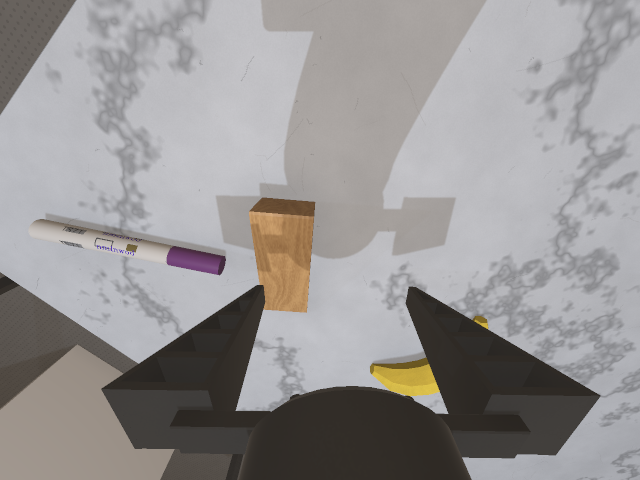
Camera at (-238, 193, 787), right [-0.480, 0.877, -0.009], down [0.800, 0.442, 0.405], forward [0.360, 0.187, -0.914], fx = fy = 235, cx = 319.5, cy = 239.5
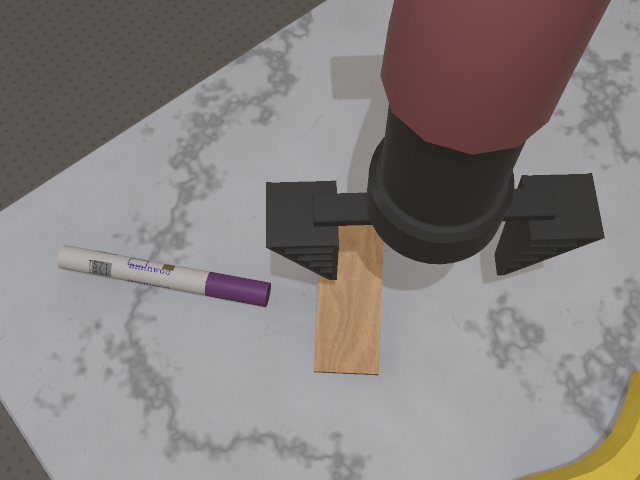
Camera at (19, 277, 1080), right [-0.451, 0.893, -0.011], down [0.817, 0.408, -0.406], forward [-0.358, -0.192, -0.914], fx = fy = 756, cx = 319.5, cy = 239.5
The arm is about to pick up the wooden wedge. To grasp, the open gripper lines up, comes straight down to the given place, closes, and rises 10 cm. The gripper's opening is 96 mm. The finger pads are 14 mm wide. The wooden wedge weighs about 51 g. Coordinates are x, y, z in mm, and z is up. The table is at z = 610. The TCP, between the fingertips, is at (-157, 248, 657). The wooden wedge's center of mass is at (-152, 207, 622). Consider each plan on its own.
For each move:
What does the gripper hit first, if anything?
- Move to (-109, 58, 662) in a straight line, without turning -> Nothing
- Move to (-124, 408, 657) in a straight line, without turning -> Nothing
